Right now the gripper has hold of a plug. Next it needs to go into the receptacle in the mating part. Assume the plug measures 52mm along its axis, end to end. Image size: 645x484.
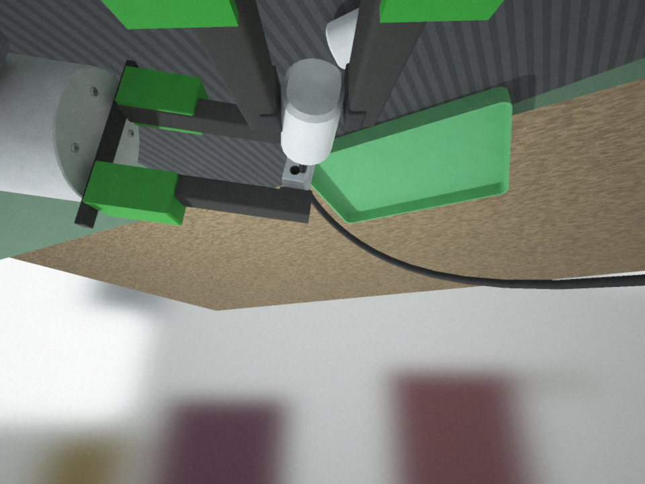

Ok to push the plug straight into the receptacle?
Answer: Not yet. Tilt the plug's back end 6° to the left and 2° nearer to the camera, pivoting on its tip. Roll it 2° clockwise, as seen from its back end. Shift the plug 4 mm to the left and 1 mm further from the camera. Then guide it straight in.

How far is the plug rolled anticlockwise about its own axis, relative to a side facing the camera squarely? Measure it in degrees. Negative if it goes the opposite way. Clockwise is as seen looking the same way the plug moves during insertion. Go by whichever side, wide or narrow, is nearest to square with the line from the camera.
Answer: -4

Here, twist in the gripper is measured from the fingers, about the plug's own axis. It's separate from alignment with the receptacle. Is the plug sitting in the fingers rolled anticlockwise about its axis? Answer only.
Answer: no
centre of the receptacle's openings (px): (298, 155)
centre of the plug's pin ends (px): (305, 155)
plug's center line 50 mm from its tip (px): (314, 89)
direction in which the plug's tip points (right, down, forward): [-0.12, 0.29, 0.95]
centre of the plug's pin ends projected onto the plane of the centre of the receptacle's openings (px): (305, 156)
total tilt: 6°
